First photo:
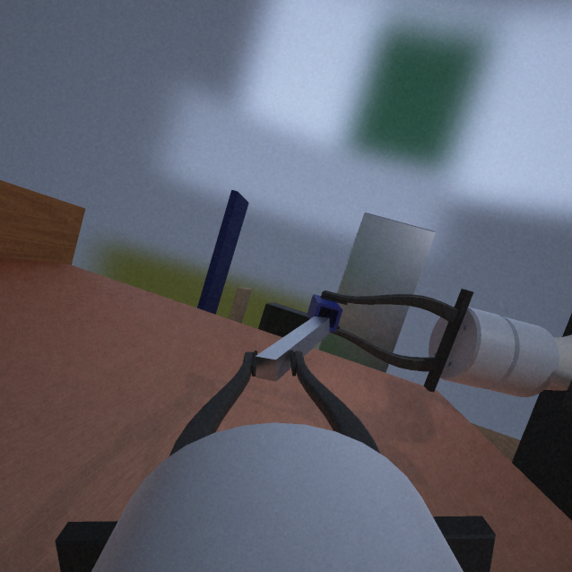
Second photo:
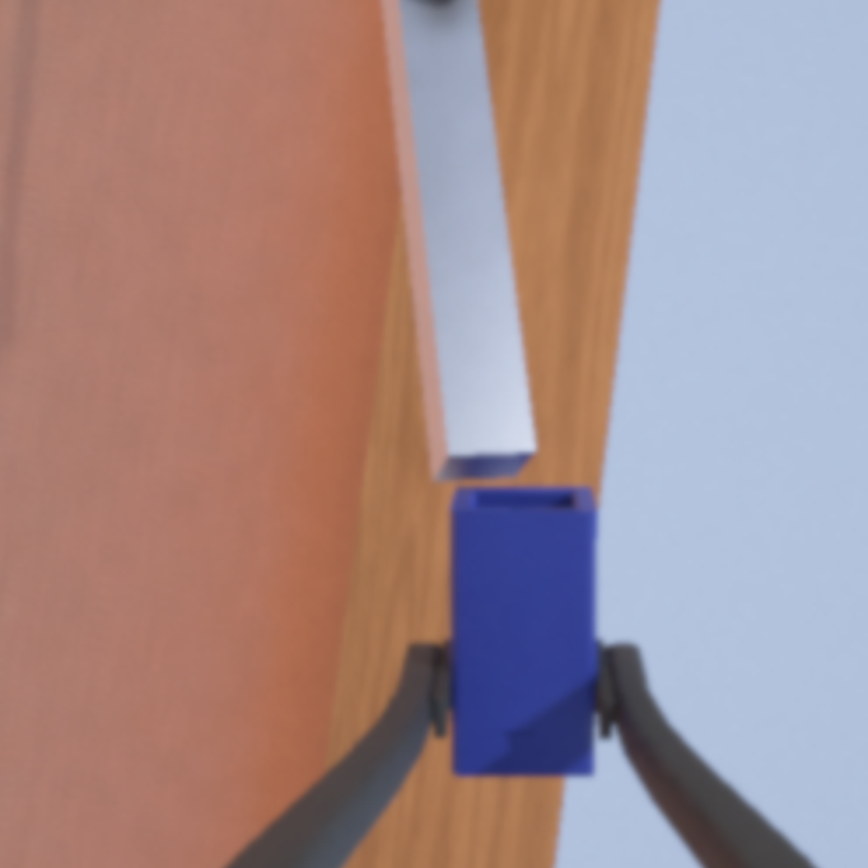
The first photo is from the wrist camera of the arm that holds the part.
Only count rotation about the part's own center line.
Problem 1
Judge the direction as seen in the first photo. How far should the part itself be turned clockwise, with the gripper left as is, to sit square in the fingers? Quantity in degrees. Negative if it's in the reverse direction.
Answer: 0
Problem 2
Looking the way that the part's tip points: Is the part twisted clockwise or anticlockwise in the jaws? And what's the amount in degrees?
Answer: 0 degrees
